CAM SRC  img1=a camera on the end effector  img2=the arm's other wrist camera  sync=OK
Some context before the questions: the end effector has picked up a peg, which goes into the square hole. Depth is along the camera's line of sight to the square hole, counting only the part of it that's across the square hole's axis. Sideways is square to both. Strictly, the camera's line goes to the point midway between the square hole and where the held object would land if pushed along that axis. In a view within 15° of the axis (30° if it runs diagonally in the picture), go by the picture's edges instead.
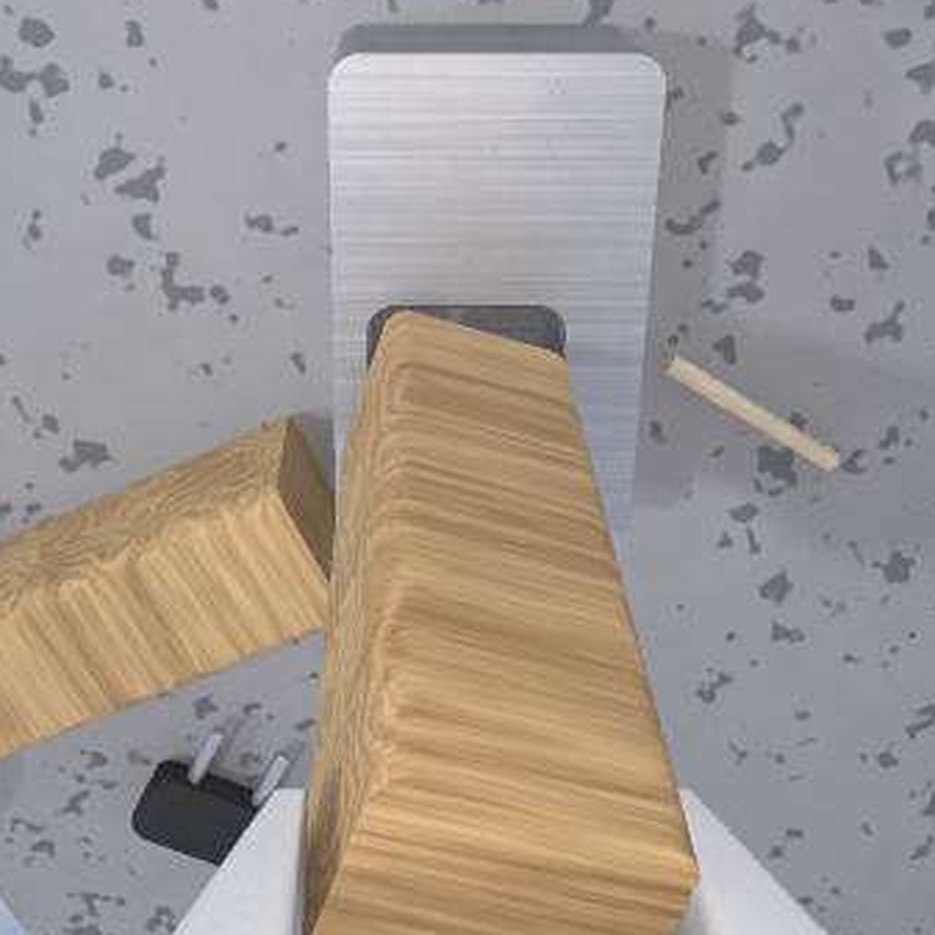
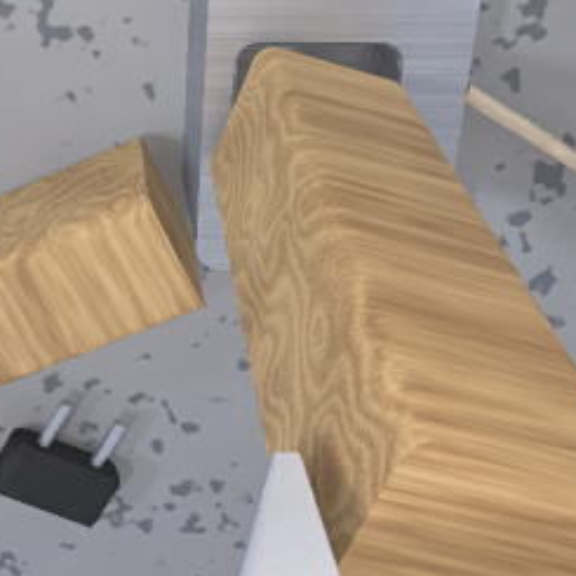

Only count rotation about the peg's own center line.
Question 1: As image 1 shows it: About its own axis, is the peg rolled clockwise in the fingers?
yes
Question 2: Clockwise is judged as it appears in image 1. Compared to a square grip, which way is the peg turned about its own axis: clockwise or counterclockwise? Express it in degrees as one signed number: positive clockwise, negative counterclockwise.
17.1
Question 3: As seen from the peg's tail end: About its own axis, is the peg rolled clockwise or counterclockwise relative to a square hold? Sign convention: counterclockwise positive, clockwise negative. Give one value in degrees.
-17.1
